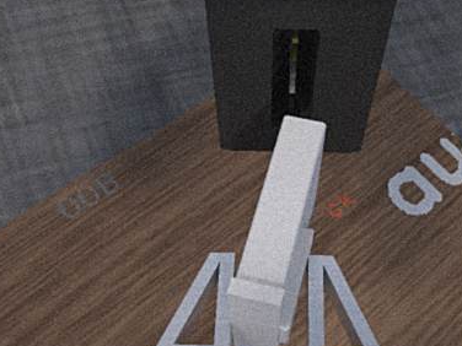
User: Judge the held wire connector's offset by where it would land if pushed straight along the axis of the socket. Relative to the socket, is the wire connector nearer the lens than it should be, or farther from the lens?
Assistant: Farther
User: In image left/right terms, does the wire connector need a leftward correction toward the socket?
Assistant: Yes
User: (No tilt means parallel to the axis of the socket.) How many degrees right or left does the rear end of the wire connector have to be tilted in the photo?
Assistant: 12.5° right.
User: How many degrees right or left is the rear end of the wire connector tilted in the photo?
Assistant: 12.5° left.
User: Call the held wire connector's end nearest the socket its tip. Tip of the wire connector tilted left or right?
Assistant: Right
